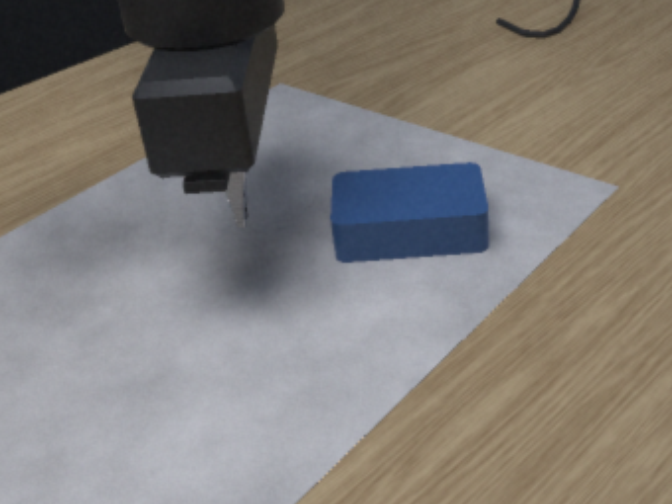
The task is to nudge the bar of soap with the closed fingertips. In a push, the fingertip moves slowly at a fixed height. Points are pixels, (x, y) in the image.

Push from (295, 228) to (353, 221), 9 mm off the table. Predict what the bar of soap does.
It slides along with almost no turn.
